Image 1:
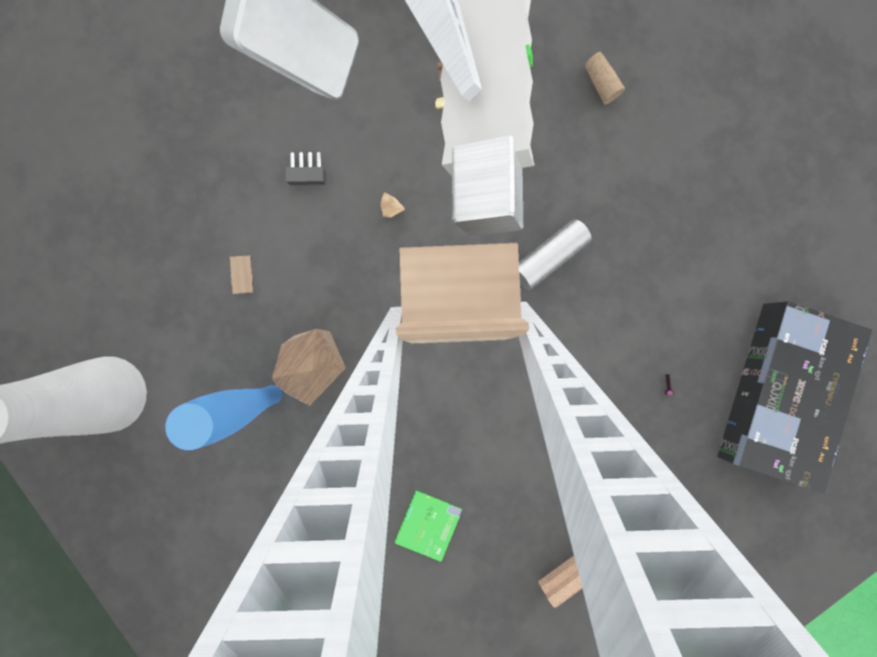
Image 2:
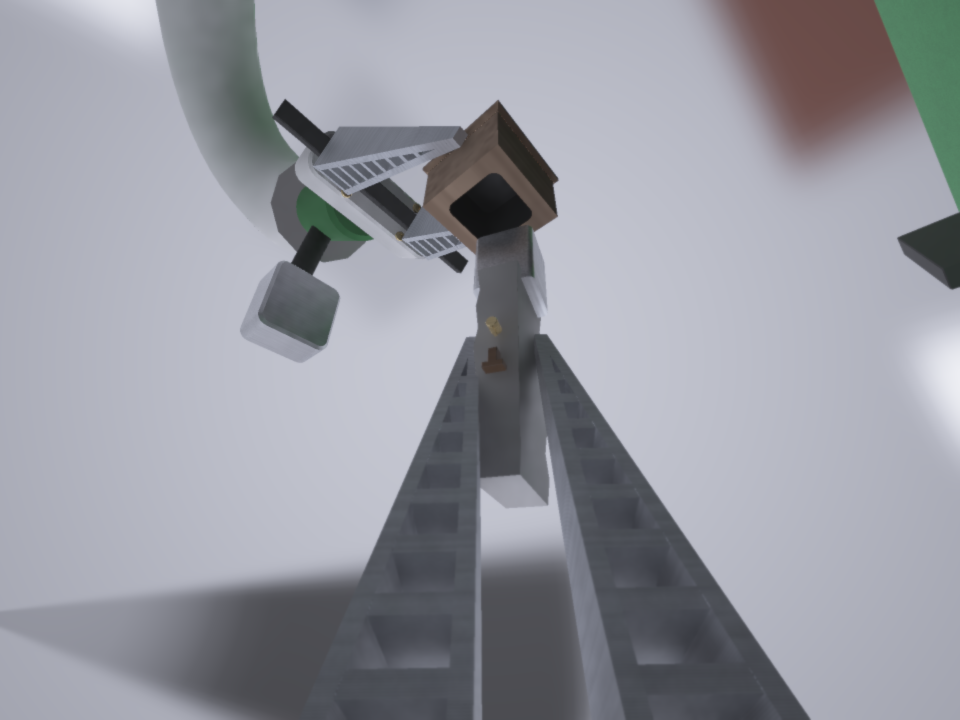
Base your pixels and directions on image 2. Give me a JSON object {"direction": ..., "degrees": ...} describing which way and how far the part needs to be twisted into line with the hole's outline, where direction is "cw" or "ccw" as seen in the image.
{"direction": "ccw", "degrees": 20}
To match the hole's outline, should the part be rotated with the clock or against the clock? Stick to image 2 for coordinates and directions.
against
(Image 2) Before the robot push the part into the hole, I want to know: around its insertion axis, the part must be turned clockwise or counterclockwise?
Counterclockwise
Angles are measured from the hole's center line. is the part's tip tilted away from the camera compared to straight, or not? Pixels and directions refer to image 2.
no
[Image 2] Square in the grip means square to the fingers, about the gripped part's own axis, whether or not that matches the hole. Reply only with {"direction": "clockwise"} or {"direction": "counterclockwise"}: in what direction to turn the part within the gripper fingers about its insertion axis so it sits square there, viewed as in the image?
{"direction": "clockwise"}
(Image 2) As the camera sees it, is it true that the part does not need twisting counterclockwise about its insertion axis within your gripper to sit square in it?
Yes
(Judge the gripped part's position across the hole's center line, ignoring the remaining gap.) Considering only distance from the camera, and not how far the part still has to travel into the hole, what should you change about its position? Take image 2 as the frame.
Move it closer to the camera
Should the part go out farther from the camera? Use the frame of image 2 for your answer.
No
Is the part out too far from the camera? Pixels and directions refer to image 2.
Yes
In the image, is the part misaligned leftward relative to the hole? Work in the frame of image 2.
No
